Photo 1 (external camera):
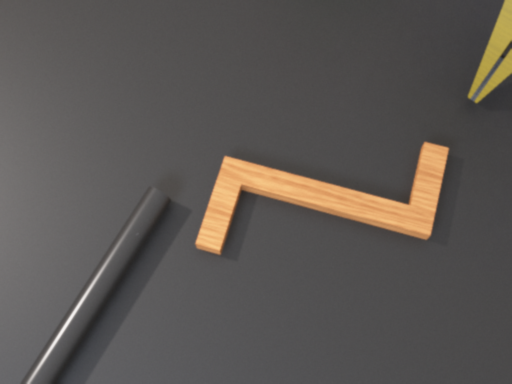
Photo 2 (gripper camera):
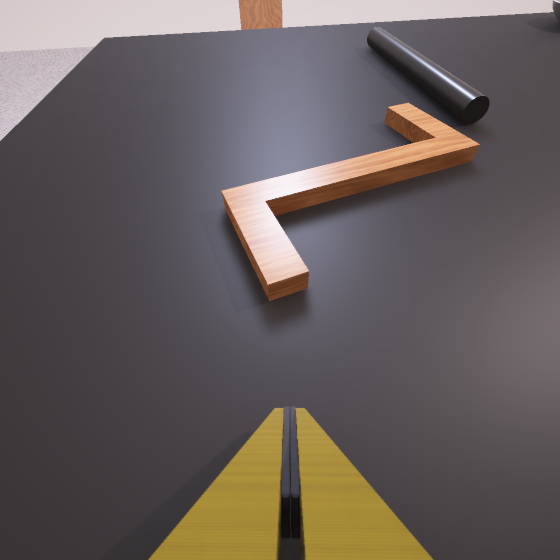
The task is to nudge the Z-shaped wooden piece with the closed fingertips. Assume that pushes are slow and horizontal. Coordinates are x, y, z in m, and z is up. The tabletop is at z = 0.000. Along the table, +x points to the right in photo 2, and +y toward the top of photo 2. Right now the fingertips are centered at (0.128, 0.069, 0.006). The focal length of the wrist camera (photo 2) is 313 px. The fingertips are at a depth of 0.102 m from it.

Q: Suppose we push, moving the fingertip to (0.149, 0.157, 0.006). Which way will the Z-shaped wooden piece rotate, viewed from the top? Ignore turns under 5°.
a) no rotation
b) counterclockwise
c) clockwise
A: a

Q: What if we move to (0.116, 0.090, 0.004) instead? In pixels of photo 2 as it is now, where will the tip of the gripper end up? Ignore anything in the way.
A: (257, 362)

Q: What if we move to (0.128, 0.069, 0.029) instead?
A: (289, 393)

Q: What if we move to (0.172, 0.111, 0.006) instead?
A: (395, 309)
